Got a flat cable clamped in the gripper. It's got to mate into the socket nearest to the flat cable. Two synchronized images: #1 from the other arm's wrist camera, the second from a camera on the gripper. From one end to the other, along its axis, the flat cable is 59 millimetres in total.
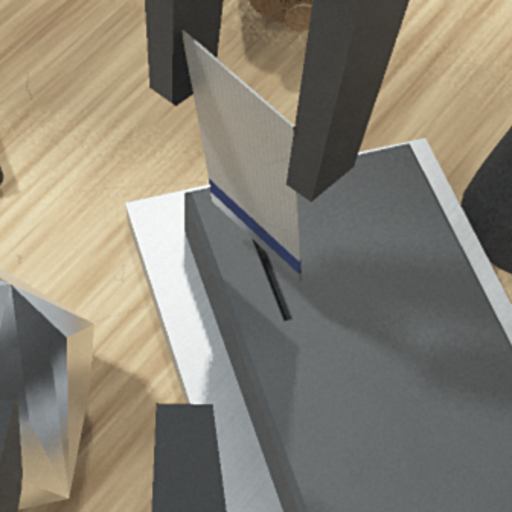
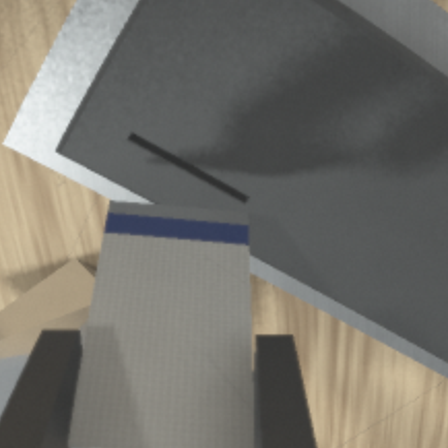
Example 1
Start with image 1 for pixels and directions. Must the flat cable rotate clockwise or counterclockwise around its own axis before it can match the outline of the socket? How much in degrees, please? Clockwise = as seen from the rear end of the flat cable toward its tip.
clockwise, 25°
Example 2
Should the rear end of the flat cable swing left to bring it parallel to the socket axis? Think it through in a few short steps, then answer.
Tip at (256, 240)
50 mm back along its center line: (240, 107)
If it were straight, that would be at (272, 75)
The difference has a component of 28.1 px left
At about 5.51 px/mm, that's 28.1 / 5.51 = 5.1 mm
Its rear end leans asin(5.1 / 50) = 6° that way, so its tip points right
So: no
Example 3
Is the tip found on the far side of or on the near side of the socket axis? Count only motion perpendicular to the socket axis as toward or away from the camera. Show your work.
Image 1: tip at (256, 240), socket at (267, 267)
Image 2: tip at (178, 207), socket at (189, 169)
Let g be the gap along the axis, d the offset away from image 1's camera, and s the offset to the right in image 1
s ≈ -3.3 mm
In image 1 it looks 5.7 mm out along the axis: 0.58 g + 0.81 d + 0.01 s = 5.7
In image 2 it looks 8.1 mm out along the axis: 0.43 g - 0.66 d - 0.61 s = 8.1
Solving: g = 11.9 mm, d = -1.5 mm
So: near side
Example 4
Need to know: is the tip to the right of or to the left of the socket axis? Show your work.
Tip at (256, 240), socket at (267, 267)
Gap along the axis ≈ 11.9 mm
Pushed straight in, it lands at (253, 271)
Its miss has a component of 14.2 px left
Scale that way ≈ 4.33 px/mm
Offset = 14.2 / 4.33 = 3.3 mm
So: left
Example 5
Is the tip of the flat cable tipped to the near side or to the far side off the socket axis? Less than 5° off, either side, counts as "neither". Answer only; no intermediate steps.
far side
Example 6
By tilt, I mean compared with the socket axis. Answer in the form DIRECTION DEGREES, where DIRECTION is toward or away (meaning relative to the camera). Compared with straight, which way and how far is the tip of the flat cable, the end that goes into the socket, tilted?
away 9
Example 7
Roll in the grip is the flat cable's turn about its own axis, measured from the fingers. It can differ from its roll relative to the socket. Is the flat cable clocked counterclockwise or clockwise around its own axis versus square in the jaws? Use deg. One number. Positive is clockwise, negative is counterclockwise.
6
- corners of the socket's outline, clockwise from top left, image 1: (244, 219), (252, 217), (292, 318), (284, 320)
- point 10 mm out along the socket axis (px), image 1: (270, 241)
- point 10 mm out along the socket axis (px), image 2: (187, 189)
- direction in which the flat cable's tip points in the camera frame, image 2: [0.00, -0.73, 0.69]
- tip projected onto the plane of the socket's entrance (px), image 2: (182, 181)
